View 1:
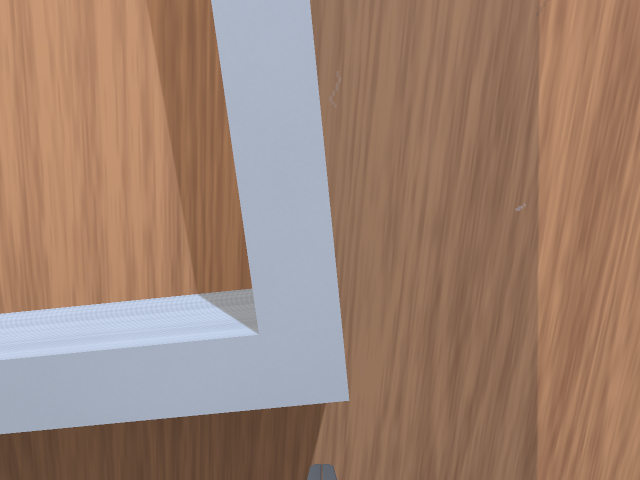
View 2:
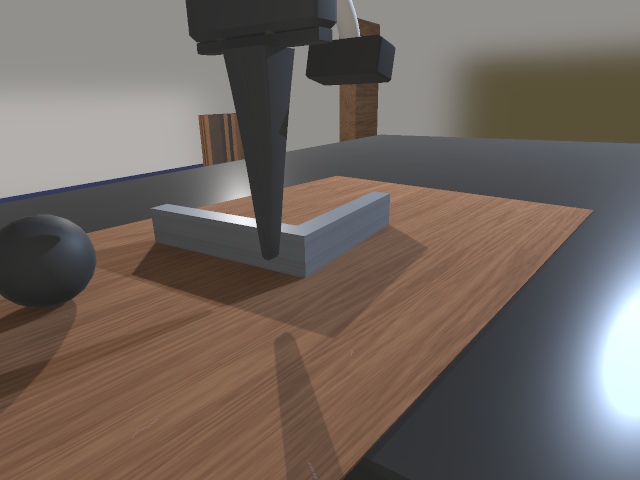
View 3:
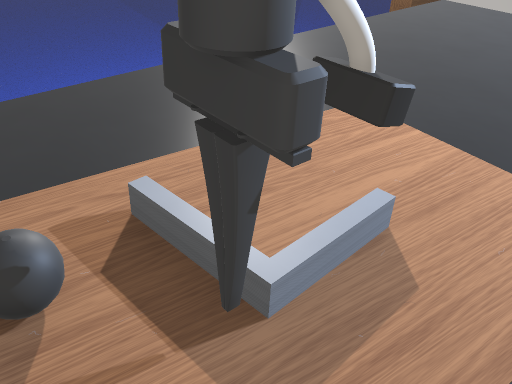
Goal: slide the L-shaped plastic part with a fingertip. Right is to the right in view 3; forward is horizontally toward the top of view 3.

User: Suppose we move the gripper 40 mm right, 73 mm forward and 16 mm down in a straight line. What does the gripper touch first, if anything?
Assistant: The L-shaped plastic part
